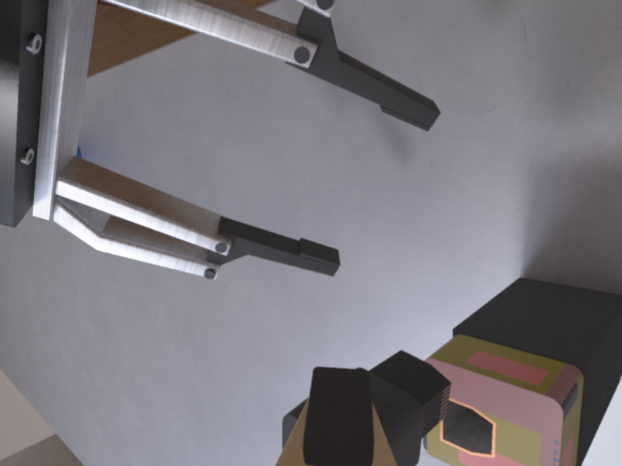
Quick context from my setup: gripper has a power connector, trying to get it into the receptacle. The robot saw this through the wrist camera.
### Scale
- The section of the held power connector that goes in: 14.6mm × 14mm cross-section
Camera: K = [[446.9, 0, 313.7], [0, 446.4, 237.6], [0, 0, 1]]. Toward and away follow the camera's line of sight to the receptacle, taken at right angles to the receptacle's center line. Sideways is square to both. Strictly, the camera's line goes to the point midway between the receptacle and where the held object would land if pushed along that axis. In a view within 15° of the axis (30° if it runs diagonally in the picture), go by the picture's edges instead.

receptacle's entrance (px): (466, 428)
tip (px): (423, 385)
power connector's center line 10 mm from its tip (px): (400, 403)
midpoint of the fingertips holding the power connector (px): (338, 436)
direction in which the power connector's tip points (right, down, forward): [0.72, -0.21, 0.66]
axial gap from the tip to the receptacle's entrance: 0.0196 m
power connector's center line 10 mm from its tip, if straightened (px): (402, 403)
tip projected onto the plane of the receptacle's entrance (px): (458, 354)
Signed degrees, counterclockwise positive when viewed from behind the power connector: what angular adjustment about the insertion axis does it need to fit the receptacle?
+7
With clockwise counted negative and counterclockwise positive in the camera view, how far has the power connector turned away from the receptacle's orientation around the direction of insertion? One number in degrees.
-7°
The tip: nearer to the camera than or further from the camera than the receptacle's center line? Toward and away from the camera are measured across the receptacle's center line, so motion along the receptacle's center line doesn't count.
nearer
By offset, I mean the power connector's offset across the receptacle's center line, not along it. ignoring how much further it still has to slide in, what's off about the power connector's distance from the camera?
it's too close
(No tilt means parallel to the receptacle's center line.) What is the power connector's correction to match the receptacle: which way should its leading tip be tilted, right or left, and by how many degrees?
Left, 2 degrees
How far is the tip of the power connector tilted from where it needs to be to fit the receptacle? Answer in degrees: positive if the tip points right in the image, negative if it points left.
+2°
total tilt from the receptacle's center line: 3 degrees
